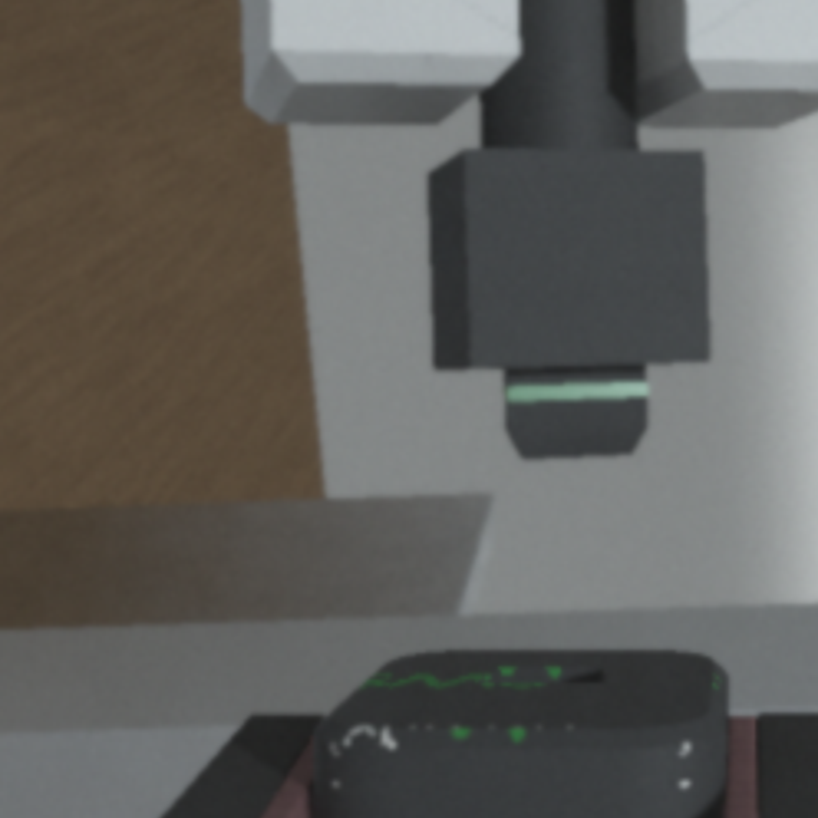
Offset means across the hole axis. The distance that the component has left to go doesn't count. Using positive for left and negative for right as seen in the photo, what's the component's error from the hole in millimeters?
-2 mm
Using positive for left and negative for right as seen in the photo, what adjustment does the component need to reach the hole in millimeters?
+2 mm
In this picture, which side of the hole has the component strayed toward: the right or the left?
It has strayed toward the right.
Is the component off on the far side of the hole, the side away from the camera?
No
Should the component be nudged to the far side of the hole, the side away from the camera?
Yes
